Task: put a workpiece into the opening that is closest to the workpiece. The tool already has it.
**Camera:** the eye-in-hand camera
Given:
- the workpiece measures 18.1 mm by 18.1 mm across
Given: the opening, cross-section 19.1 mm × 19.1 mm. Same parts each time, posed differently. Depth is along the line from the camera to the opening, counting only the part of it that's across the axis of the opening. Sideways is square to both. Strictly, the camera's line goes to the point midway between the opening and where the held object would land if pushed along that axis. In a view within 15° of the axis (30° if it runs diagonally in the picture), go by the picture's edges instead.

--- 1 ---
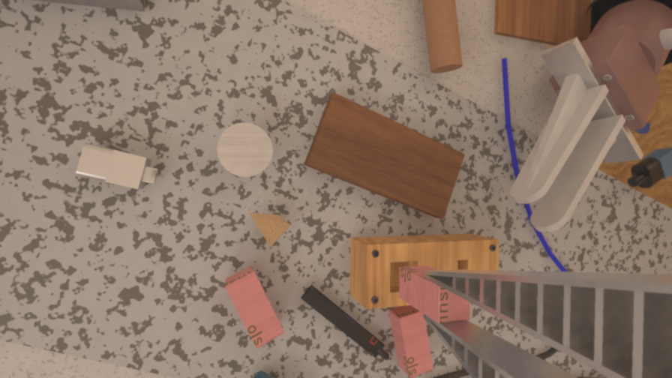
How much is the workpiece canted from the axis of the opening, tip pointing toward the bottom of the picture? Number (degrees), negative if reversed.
0.0
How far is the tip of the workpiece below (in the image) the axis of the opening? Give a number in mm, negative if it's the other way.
0.0
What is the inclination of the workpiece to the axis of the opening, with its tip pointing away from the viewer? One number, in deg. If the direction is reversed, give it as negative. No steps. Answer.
0.0
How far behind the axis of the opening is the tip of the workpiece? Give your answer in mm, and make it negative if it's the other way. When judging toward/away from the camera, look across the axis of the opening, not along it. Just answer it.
0.0

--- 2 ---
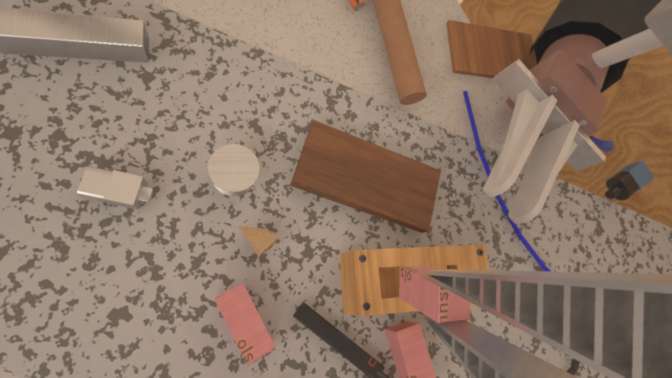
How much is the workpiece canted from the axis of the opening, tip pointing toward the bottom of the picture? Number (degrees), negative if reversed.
-15.0
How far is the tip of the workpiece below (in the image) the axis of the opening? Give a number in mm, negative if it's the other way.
-0.3
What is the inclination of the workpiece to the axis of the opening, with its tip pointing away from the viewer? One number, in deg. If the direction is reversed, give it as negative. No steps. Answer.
-1.2
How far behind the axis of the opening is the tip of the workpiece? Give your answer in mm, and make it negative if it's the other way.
6.2

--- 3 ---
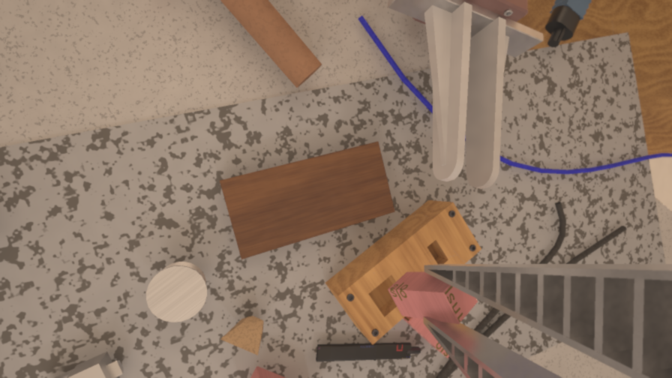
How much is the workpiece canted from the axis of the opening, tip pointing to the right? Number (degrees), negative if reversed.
-14.5
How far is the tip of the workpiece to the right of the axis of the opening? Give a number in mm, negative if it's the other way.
3.7
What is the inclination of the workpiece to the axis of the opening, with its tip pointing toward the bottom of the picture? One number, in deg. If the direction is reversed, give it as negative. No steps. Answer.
11.8
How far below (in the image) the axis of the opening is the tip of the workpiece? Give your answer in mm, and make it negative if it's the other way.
-5.5

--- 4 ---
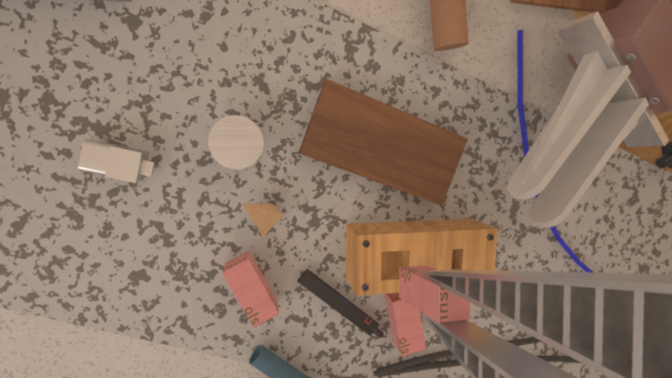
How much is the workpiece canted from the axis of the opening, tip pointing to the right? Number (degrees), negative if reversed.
-5.4
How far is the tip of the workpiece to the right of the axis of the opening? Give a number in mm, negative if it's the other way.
4.9
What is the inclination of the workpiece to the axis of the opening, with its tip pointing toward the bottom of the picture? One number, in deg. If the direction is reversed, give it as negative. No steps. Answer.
7.1
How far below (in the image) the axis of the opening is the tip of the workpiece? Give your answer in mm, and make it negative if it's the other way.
4.3

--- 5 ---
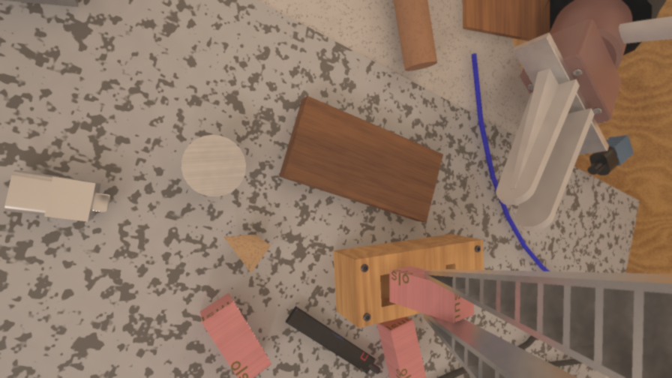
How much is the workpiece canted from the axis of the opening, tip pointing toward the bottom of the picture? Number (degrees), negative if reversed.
6.5
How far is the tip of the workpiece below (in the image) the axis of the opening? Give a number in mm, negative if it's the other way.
-4.1
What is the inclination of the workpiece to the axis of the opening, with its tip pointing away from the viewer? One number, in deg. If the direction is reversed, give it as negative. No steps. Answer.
-12.8

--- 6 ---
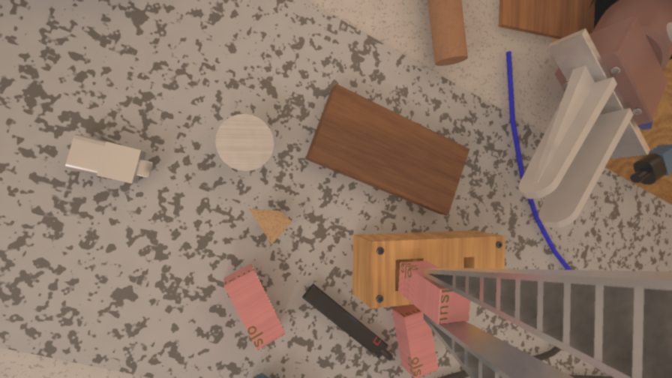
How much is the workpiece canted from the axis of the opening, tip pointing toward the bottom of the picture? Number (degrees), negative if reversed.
-5.4
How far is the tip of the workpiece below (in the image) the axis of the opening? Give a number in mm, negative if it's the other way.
0.0
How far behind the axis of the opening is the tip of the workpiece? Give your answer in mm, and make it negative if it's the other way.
0.0

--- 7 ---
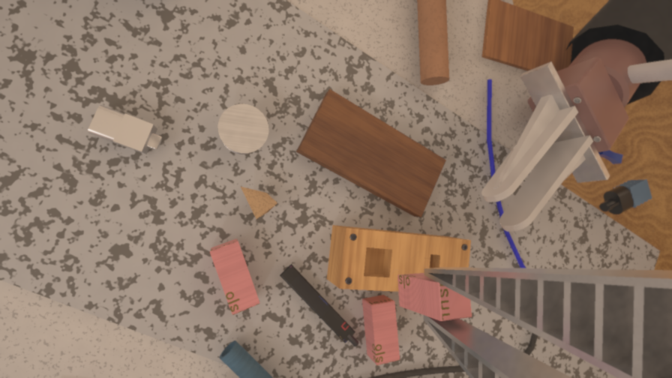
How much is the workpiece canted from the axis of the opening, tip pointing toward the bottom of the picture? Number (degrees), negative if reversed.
5.6
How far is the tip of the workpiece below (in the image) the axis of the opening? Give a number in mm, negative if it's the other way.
6.9
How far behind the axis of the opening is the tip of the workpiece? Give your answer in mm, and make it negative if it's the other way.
12.8

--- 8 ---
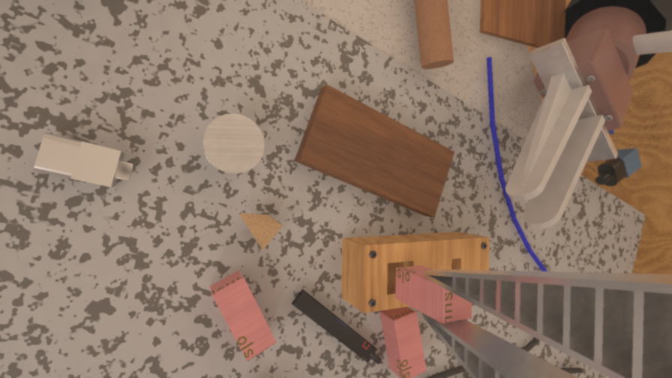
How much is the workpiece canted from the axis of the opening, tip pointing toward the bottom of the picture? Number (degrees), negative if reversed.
0.0
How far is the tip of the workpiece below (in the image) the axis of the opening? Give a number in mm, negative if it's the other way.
0.5
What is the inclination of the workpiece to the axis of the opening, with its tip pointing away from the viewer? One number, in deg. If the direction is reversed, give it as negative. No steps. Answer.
0.0
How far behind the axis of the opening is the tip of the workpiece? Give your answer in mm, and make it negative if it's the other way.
2.5
